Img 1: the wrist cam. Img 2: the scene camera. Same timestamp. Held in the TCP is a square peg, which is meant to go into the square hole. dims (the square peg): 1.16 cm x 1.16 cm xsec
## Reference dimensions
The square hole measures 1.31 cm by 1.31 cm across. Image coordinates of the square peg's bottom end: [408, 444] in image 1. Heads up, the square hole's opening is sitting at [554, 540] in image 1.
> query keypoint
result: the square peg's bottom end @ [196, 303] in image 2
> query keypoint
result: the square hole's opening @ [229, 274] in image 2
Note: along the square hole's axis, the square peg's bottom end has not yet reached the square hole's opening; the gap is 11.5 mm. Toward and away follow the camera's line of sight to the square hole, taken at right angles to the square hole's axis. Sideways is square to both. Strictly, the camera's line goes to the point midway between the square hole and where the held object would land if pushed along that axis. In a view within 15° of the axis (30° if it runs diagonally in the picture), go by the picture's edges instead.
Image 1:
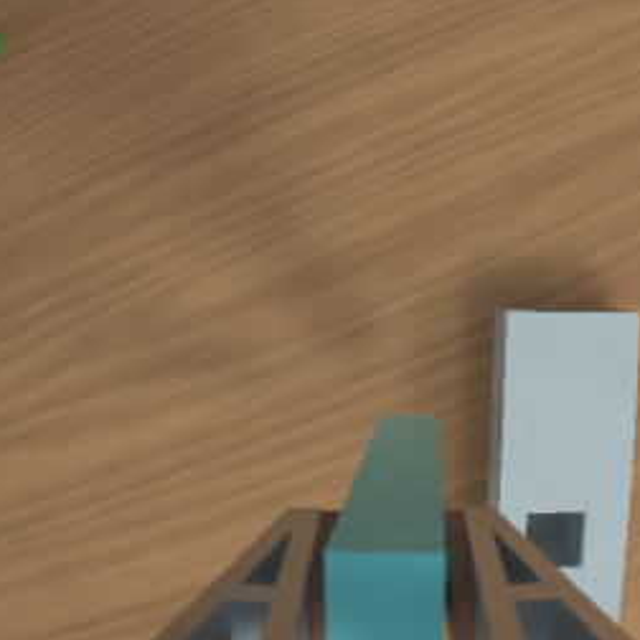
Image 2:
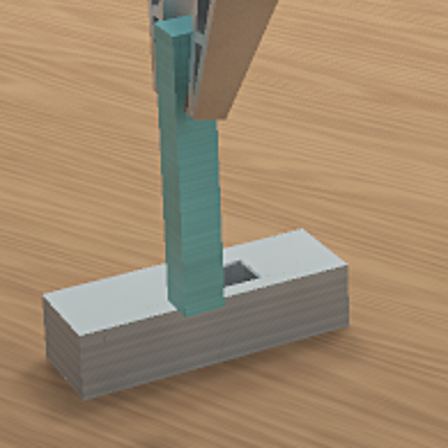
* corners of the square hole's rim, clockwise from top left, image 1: [527, 513], [585, 512], [580, 566], [524, 568]
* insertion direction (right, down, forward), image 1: [0.01, 0.03, 1.00]
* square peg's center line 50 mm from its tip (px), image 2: [188, 136]
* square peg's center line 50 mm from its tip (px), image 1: [398, 516]
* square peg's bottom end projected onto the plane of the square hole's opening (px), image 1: [408, 432]

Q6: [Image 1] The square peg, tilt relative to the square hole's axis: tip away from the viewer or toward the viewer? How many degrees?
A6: away, 1.7°

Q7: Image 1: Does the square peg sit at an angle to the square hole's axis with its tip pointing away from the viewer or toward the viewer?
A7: away
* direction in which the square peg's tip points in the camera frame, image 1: [0.05, 0.04, 1.00]
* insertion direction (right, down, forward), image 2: [0.01, 0.96, 0.27]
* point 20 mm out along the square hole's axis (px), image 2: [226, 211]
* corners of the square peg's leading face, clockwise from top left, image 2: [167, 299], [206, 288], [224, 306], [185, 317]
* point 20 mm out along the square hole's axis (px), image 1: [573, 572]

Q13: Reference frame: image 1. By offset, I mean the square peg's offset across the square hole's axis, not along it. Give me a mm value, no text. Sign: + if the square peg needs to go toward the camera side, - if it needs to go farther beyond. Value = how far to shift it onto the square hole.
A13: -35.9

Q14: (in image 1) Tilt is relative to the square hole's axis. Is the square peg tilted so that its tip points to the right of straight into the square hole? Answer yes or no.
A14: yes

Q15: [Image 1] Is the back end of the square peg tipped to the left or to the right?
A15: left
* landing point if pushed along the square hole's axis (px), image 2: [198, 341]
